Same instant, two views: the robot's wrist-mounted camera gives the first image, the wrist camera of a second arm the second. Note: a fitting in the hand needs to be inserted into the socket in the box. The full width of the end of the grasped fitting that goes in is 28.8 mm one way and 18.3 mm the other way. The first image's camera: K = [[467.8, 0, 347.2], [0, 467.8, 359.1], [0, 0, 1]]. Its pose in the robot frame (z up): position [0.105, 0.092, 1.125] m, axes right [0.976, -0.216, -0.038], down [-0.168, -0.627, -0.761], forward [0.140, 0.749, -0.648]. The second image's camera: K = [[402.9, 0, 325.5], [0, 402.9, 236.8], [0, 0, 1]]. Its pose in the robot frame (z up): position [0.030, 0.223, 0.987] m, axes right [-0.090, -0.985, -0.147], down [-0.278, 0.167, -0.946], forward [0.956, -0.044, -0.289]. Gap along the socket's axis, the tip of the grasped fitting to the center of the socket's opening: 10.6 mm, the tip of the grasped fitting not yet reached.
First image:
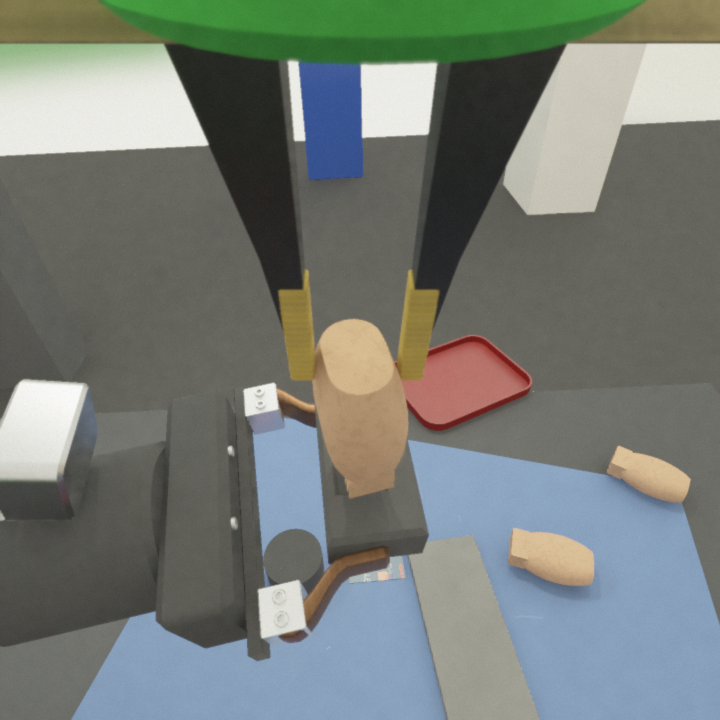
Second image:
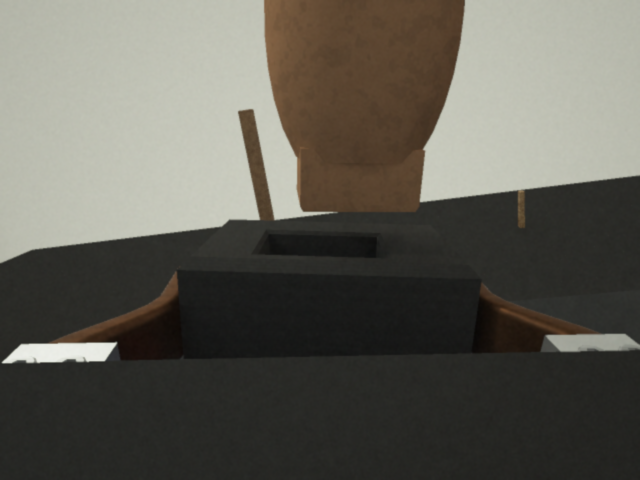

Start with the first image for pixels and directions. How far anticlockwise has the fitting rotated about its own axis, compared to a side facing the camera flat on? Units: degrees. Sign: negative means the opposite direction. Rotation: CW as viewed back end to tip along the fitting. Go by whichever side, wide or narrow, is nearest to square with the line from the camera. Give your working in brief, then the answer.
Across its tip, its midline runs from (342, 467) to (382, 457)
Square to the camera, that would run from (341, 463) to (383, 461)
So it's rolled about 12° anticlockwise
=> +12
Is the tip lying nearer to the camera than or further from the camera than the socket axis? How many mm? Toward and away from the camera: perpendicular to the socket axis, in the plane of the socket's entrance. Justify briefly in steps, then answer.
The first image: tip at (362, 462), socket at (356, 458)
The second image: tip at (353, 203), socket at (322, 242)
Let g be the gap along the axis, d the offset away from the first image's camera, and s the offset to the right in the first image
s ≈ 2.7 mm
In the first image it looks -1.7 mm out along the axis: 0.47 g + 0.88 d - 0.01 s = -1.7
In the second image it looks 10.5 mm out along the axis: 0.96 g + 0.05 d + 0.28 s = 10.5
Solving: g = 10.5 mm, d = -7.5 mm
=> Nearer, 7.5 mm
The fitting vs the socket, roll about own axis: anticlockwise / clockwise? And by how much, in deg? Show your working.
Across its tip, its midline runs from (342, 467) to (382, 457)
Matched to the socket, that would run from (342, 465) to (383, 459)
So it's rolled about 7° anticlockwise
=> Anticlockwise, 7°
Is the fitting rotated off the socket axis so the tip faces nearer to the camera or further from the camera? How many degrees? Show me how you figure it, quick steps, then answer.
If it were straight, the fitting would be seen about 27° from end-on
It's seen about 27° from end-on
Its back end leans 27 - 27 = 0°
=> 0°
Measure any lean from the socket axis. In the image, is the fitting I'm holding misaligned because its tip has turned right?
Yes
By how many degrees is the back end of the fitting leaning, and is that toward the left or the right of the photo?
3°, toward the left.
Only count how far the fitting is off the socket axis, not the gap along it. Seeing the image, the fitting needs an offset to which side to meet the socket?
The left
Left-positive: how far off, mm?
-2.7 mm
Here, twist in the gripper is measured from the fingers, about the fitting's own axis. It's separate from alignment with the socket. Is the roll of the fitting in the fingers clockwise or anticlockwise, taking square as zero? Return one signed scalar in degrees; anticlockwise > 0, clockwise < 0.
+14
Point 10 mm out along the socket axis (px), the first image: (356, 447)
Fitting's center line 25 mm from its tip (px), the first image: (360, 432)
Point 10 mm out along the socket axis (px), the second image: (323, 205)
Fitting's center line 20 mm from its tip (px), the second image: (357, 123)
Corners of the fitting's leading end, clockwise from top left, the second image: (299, 195), (395, 195), (415, 211), (303, 212)
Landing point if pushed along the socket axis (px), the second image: (351, 241)
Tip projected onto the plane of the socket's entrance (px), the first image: (362, 474)
